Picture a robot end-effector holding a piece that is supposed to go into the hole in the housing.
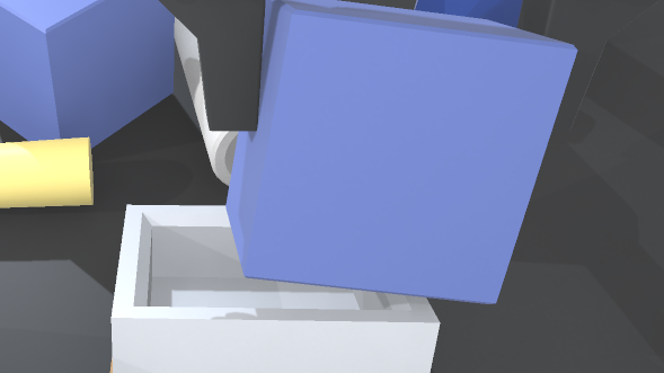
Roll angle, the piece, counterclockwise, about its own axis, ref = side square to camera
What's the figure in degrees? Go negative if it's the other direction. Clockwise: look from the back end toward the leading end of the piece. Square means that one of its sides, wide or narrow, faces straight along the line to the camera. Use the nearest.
+19

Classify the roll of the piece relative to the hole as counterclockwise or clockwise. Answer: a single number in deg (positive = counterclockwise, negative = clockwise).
+2

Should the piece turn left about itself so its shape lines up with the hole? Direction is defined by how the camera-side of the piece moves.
Yes

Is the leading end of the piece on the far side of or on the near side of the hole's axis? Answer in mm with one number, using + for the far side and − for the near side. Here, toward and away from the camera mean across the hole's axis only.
-2.6

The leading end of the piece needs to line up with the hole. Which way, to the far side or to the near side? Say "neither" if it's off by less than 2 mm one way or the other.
Far side

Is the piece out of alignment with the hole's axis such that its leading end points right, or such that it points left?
Left

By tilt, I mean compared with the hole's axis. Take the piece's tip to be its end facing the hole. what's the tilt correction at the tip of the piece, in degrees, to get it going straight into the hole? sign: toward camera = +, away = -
-6°
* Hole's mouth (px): [261, 255]
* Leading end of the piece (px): [346, 253]
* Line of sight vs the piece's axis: 68 deg
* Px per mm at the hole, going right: 5.7
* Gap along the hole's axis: 3.6 mm
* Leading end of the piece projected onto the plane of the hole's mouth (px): [344, 272]
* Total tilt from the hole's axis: 9 deg
